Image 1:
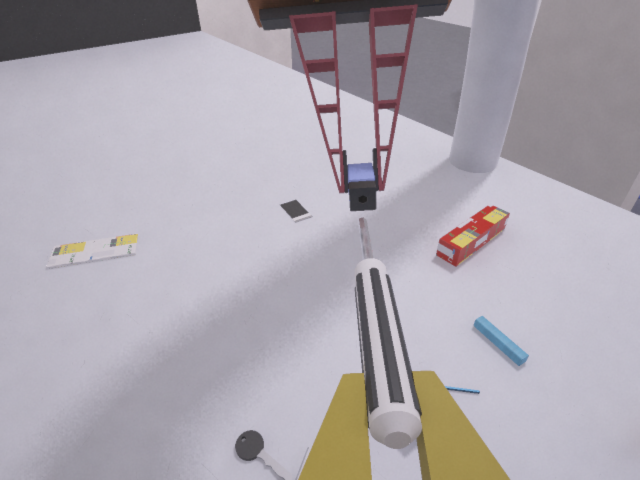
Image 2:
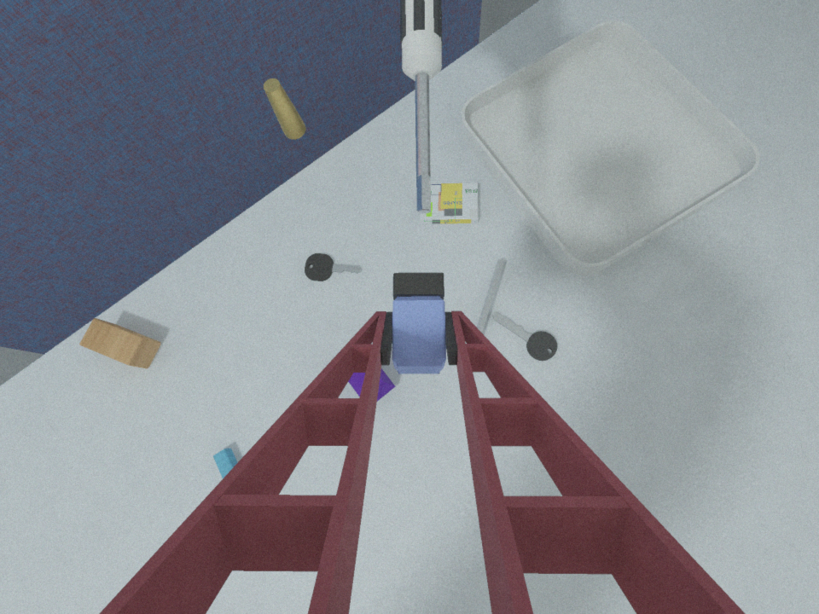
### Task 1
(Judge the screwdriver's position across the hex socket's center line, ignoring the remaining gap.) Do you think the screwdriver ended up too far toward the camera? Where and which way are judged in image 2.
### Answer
Yes
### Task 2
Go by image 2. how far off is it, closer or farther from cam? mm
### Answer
closer, 3.1 mm
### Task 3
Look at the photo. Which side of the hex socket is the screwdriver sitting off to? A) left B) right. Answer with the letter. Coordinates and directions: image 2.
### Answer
B
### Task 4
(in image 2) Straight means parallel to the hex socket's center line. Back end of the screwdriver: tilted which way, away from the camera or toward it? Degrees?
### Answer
Toward the camera, 14.1°
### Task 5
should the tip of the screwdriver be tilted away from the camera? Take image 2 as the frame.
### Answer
no
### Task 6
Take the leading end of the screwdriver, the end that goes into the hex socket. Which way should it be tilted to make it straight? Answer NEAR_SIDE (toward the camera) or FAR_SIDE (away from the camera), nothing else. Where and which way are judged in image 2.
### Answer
NEAR_SIDE
